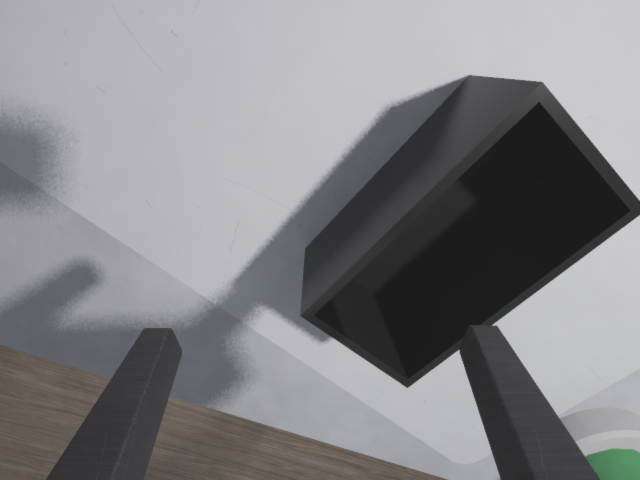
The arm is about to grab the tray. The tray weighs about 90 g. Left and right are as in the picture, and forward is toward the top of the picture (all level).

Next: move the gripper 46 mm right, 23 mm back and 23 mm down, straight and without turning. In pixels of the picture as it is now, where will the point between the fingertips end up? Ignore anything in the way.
(446, 345)

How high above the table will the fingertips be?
77 mm

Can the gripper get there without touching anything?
Yes.
